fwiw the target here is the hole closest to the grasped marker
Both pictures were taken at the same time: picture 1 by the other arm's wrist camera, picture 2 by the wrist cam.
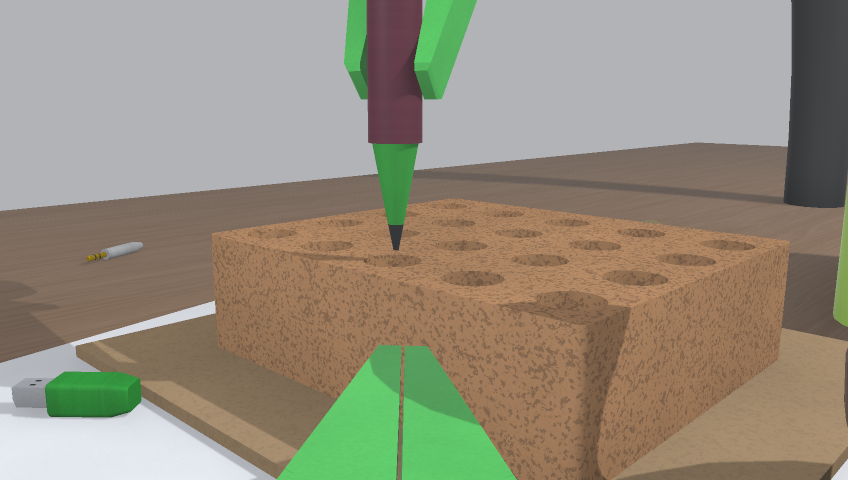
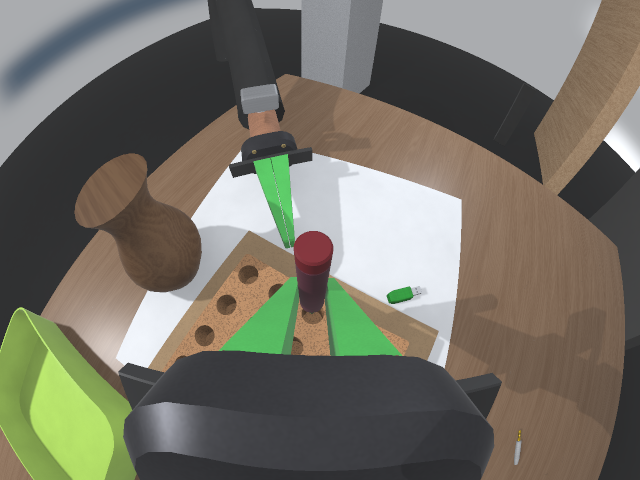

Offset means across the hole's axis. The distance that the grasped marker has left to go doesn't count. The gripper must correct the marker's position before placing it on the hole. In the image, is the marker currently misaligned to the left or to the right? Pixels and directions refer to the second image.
To the left

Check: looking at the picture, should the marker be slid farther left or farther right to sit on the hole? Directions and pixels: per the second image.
Farther right

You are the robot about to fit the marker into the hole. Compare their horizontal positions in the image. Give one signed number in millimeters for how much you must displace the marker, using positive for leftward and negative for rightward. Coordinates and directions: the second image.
-1.0 mm
